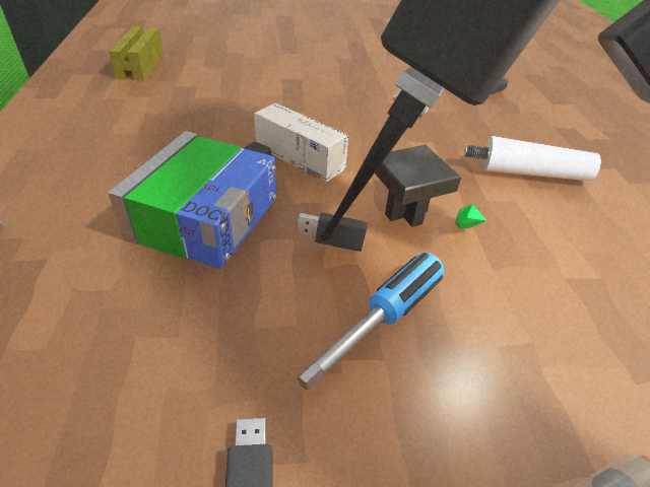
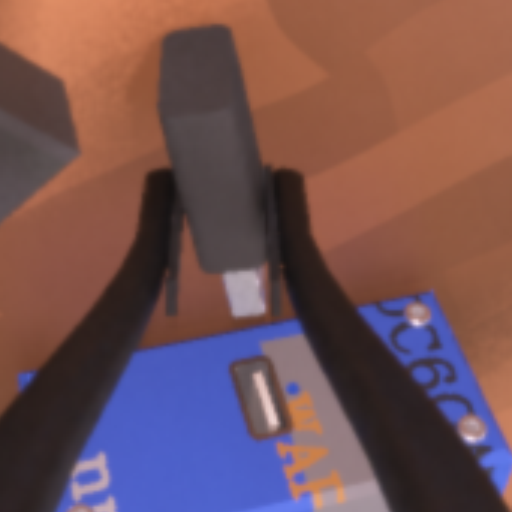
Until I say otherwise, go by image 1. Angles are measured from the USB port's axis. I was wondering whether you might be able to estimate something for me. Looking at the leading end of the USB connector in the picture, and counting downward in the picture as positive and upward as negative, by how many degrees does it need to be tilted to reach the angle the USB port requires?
-4°

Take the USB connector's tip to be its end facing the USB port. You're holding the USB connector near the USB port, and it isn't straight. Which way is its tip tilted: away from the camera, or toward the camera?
toward

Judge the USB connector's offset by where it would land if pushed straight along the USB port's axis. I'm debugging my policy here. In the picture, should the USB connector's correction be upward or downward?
Downward

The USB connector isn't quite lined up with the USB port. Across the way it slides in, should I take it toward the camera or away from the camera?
toward

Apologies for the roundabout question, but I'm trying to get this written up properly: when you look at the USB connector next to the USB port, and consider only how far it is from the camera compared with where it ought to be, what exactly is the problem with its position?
It's too far from the camera

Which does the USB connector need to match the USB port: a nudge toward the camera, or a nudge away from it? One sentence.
It needs a nudge toward the camera.
